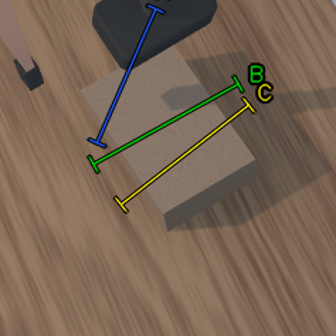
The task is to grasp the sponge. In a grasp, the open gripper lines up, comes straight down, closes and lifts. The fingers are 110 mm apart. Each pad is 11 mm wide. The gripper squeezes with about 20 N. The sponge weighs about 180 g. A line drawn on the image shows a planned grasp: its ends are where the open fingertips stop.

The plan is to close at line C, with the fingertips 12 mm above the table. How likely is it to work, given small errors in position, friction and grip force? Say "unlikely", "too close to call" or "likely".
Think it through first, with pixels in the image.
Open fingertips: (121, 204) and (248, 105)
Way in: clear.
The fingers overlap it by 18 mm from their tips.
Width at the pads: 70 mm
Once gripped, the pads press on it about 5° from head-on.
Weight: about 180 g
Center of mass: (168, 134), 18 mm horizontally from the middle of where it's gripped
The pads can hold that.
Answer: likely
